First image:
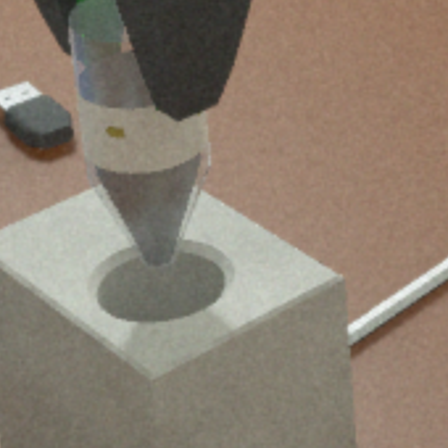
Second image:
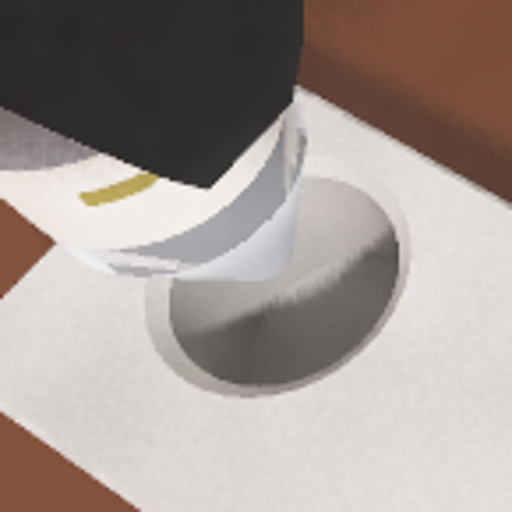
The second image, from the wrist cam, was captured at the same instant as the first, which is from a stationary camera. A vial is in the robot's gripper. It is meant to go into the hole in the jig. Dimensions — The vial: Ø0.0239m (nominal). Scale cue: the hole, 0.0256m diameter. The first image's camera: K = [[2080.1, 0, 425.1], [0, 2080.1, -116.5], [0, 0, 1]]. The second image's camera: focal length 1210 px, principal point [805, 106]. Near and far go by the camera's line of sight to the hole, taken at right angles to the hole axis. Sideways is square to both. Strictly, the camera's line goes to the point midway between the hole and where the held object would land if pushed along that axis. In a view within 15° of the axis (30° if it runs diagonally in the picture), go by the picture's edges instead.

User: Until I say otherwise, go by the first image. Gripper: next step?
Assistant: It's lined up and straight, so guide it straight in.
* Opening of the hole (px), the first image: [160, 279]
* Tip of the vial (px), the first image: [159, 262]
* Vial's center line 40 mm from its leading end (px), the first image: [139, 82]
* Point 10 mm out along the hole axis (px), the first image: [155, 236]
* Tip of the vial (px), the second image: [264, 255]
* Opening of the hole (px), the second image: [279, 269]
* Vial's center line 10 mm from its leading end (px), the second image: [227, 213]
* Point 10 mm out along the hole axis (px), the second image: [243, 230]
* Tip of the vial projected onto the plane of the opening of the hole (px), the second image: [278, 270]
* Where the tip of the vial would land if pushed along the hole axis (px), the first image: [161, 279]
